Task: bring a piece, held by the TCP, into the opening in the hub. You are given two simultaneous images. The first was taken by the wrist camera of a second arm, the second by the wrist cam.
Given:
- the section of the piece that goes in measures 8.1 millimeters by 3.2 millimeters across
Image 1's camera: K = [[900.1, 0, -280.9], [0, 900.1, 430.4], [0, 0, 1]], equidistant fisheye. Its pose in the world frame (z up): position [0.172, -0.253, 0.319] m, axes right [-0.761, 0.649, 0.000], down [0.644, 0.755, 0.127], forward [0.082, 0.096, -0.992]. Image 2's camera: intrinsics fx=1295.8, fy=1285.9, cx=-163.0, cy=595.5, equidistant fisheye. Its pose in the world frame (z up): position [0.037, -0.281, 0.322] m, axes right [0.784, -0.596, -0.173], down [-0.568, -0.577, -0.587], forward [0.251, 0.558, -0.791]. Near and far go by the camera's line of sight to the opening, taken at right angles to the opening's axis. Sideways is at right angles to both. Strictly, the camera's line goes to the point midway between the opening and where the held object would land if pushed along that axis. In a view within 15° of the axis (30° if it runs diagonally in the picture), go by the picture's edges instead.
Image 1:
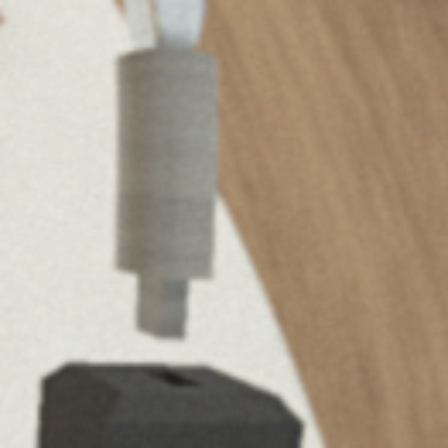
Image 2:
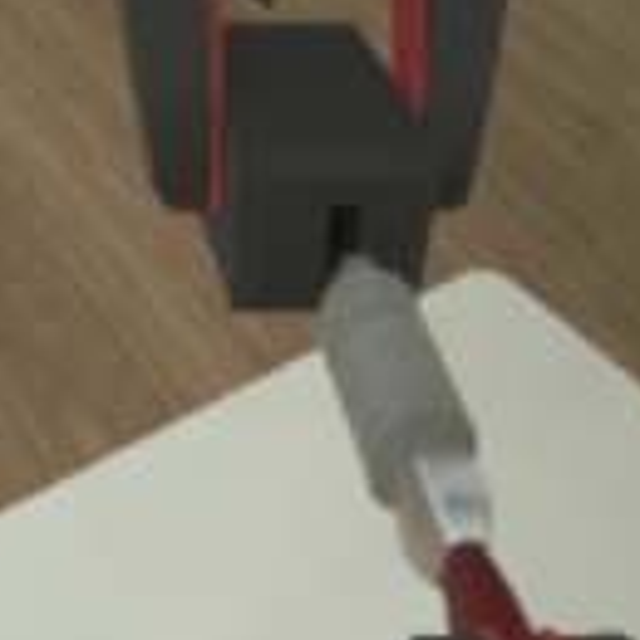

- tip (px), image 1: (159, 335)
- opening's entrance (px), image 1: (171, 378)
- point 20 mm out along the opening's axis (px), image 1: (181, 193)
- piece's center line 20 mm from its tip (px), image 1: (166, 156)
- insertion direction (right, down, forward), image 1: [0.01, 0.97, 0.24]
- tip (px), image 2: (349, 284)
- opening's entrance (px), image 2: (343, 238)
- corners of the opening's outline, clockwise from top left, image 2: (331, 205), (363, 205), (354, 269), (323, 269)
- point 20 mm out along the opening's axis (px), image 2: (389, 339)
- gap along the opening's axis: 4.1 mm
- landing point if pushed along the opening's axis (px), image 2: (341, 264)
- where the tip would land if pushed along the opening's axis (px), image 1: (156, 371)
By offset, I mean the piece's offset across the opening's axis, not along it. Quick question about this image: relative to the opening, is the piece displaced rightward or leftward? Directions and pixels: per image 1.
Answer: It's displaced leftward.
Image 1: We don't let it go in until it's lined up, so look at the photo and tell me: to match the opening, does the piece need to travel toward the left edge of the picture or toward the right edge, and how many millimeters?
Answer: Toward the right edge, 1.7 mm
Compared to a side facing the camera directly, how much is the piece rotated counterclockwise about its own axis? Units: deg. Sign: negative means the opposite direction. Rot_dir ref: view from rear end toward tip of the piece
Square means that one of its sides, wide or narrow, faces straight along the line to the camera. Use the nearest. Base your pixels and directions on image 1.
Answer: 22
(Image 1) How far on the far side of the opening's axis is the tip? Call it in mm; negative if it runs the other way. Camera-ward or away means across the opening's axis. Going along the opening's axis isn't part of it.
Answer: 3.2
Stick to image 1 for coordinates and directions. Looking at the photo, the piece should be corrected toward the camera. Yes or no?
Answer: Yes
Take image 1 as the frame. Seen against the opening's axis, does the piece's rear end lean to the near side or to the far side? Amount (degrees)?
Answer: 0°
